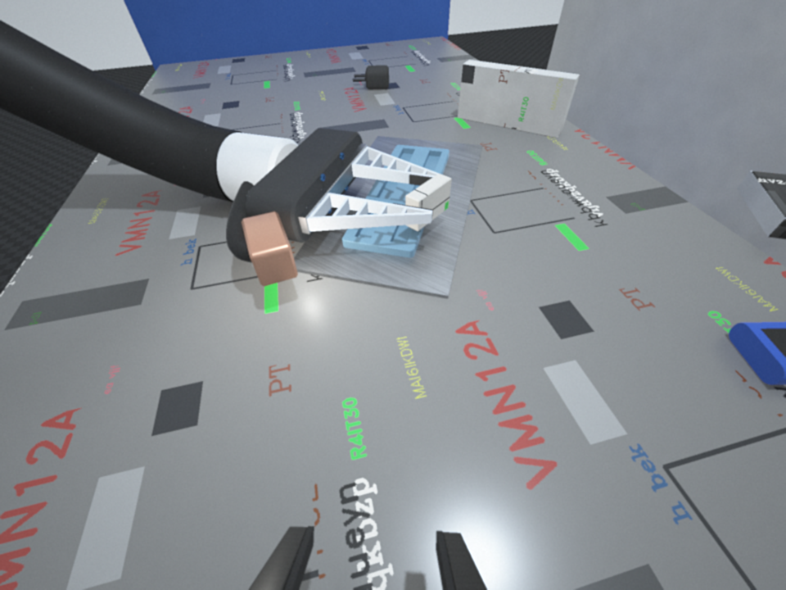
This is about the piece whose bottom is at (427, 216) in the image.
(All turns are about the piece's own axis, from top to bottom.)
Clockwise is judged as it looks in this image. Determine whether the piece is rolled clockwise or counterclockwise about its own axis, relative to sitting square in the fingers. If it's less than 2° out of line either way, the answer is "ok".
clockwise
